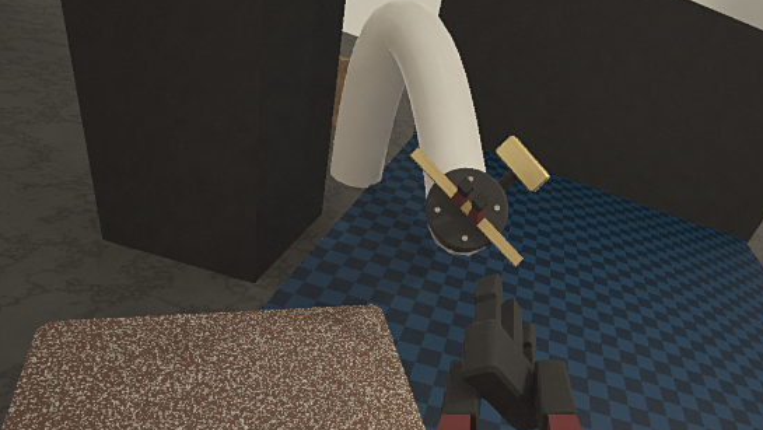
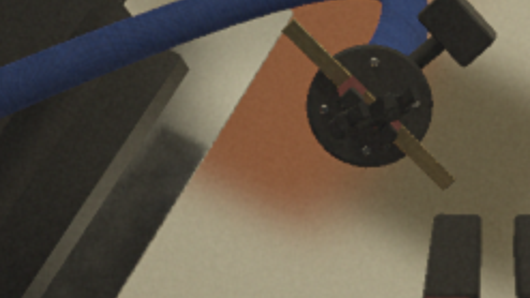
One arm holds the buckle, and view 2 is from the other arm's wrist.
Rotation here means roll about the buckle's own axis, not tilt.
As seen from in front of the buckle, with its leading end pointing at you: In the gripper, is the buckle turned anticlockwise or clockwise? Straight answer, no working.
clockwise

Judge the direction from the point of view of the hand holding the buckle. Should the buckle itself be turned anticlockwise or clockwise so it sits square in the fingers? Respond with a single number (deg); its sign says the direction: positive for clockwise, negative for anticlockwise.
25

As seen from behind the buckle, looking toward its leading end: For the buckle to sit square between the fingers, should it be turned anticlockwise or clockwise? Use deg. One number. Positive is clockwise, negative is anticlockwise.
25

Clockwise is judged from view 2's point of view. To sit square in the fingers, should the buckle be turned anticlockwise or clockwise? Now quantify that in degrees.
25 degrees anticlockwise
